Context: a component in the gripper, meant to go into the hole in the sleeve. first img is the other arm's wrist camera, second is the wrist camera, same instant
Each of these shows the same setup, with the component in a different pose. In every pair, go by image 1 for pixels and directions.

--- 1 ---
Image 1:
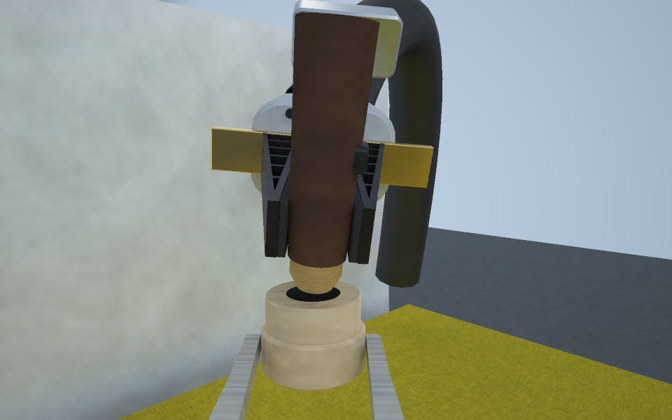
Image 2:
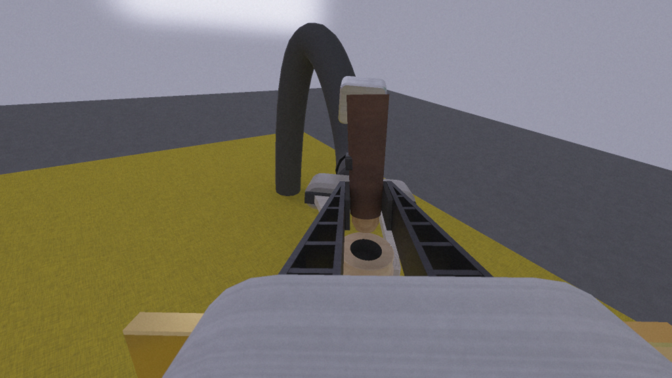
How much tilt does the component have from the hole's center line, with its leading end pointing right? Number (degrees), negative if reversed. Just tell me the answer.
-5
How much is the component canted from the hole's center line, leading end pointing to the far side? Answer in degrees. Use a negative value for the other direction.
11
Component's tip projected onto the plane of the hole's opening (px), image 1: (314, 304)

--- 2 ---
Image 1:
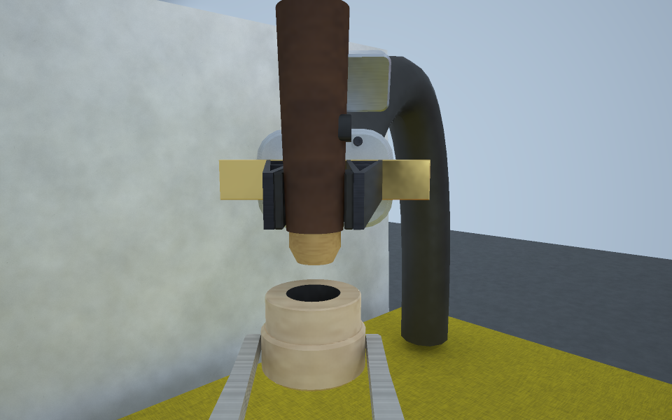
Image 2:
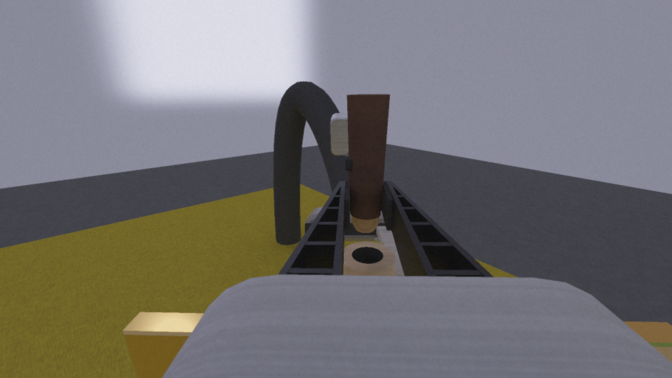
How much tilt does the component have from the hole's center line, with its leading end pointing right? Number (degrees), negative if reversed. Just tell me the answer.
0
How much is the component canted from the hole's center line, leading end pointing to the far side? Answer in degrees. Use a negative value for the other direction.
-1
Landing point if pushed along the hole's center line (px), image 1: (315, 300)

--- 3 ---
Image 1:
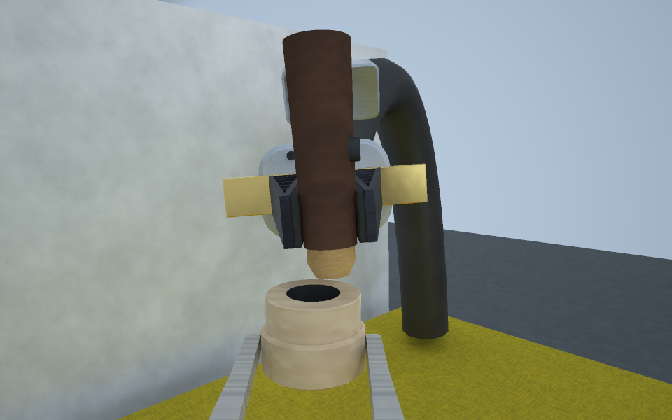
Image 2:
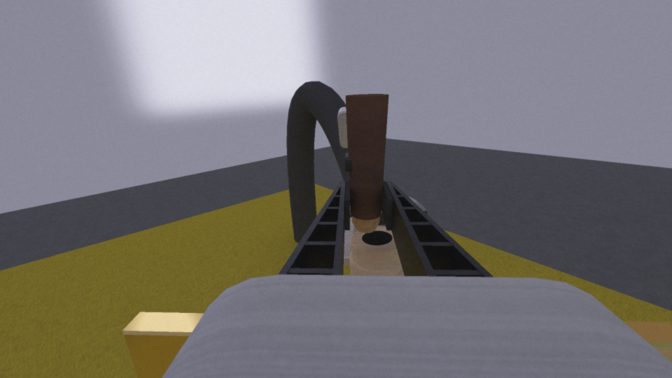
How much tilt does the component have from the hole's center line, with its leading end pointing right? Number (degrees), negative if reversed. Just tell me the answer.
4
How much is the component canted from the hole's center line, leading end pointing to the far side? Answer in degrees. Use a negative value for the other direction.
-2
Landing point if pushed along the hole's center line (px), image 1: (332, 293)

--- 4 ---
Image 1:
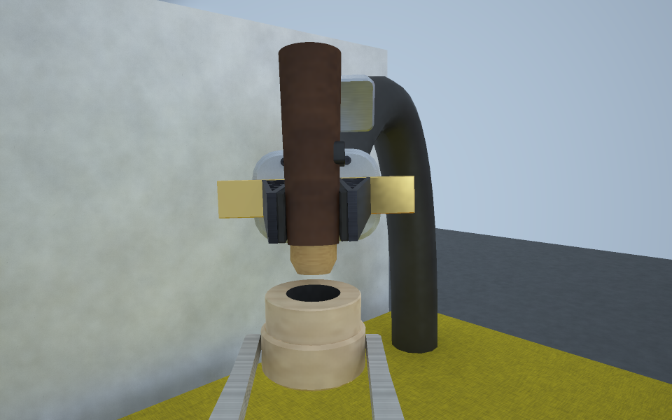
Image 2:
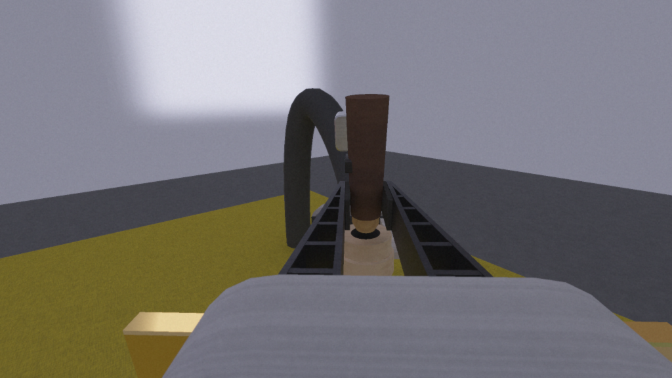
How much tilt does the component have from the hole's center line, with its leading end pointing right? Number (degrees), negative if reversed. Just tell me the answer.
1
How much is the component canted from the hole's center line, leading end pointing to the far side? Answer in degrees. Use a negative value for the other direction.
-7
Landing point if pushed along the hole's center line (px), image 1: (313, 288)
